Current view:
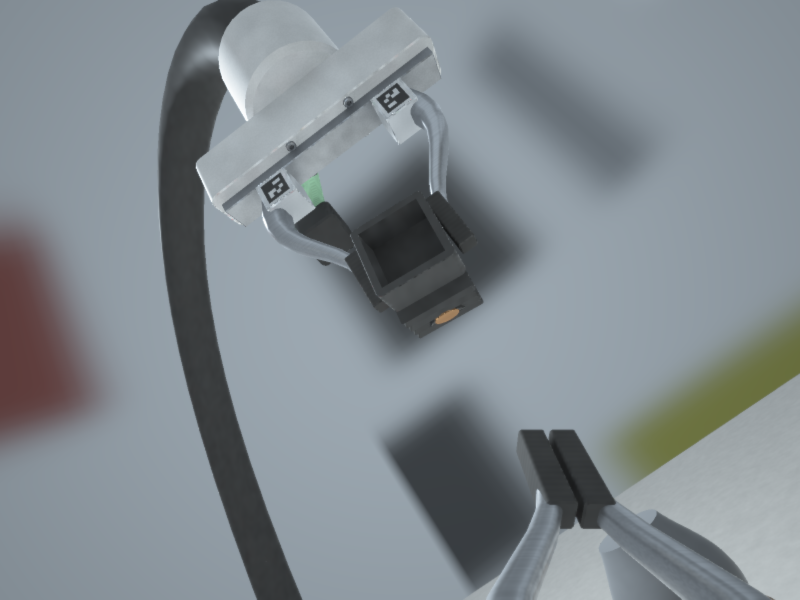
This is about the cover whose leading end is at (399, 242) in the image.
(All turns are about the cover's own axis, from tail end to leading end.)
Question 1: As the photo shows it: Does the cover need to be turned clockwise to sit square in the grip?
No
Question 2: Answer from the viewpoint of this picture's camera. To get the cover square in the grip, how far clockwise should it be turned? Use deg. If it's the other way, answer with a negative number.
-7
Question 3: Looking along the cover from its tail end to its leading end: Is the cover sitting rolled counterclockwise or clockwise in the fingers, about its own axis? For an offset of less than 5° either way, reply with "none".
Counterclockwise
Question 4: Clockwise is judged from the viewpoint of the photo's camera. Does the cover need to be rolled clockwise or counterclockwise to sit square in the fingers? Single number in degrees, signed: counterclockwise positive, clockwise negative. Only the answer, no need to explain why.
7
